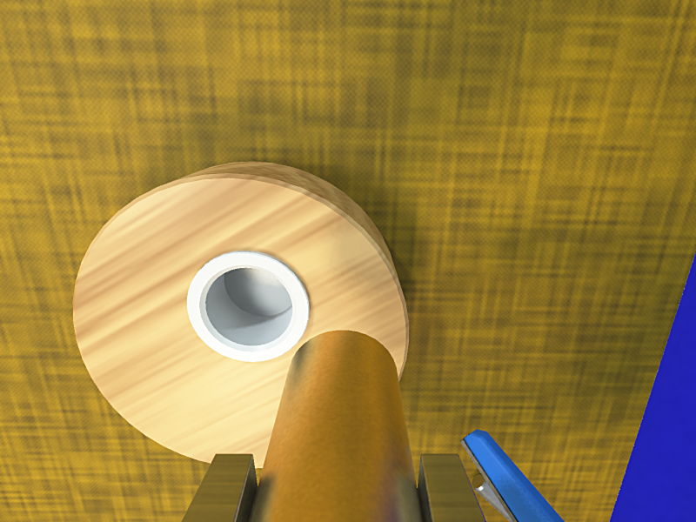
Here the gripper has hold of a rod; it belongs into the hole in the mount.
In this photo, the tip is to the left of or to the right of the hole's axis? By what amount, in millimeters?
Right, 29 mm
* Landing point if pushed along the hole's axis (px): [343, 320]
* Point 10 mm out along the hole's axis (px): [240, 326]
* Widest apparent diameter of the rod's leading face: 109 px
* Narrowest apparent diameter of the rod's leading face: 93 px
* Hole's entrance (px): [248, 310]
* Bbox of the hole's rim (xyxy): [204, 269, 291, 347]
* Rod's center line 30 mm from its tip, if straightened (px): [341, 484]
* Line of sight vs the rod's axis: 35°
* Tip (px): [342, 378]
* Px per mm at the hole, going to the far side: 2.9
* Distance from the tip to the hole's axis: 29 mm
